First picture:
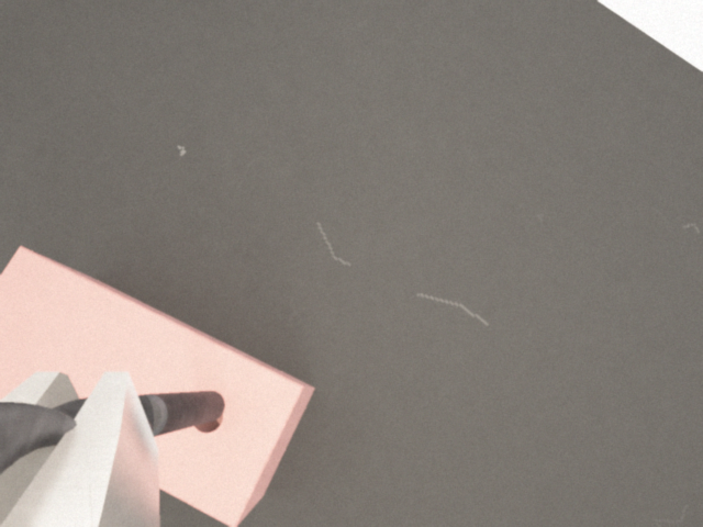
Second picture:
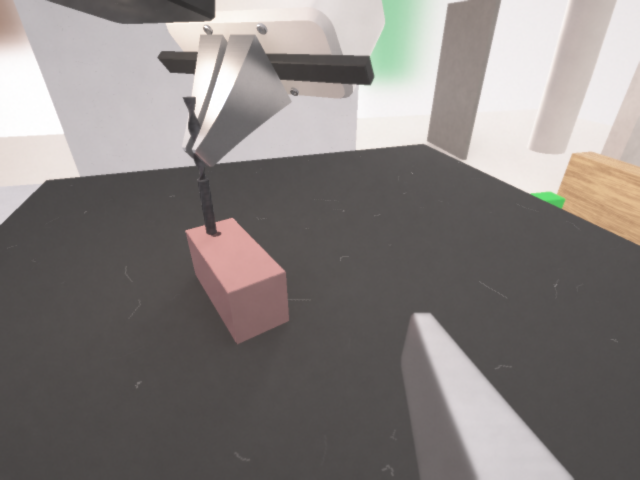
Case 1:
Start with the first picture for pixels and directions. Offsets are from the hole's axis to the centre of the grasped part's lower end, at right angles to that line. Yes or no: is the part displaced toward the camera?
Yes

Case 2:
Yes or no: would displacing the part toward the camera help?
No

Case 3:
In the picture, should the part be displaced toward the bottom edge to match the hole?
Yes
